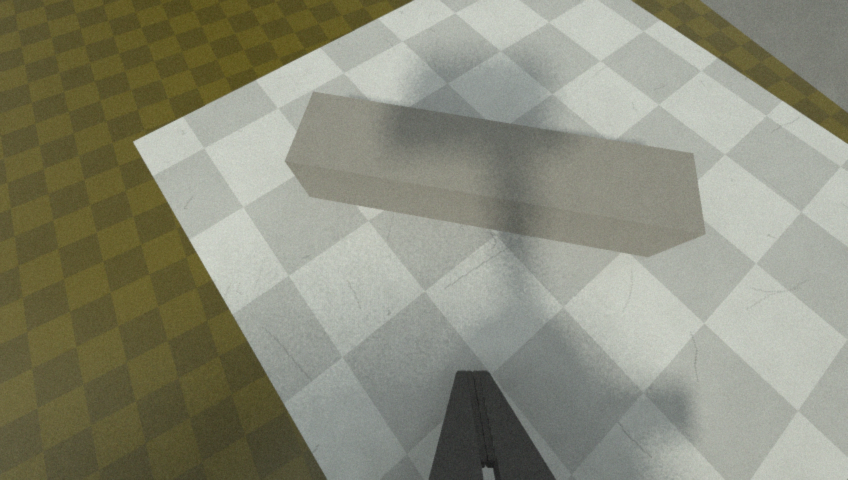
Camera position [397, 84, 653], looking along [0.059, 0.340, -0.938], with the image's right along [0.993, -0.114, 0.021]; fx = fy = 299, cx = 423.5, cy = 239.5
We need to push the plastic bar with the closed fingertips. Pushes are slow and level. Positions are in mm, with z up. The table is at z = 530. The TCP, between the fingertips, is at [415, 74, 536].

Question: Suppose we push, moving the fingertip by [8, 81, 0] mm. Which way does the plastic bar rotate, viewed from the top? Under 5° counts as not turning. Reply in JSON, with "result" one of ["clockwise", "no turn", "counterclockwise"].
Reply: {"result": "clockwise"}
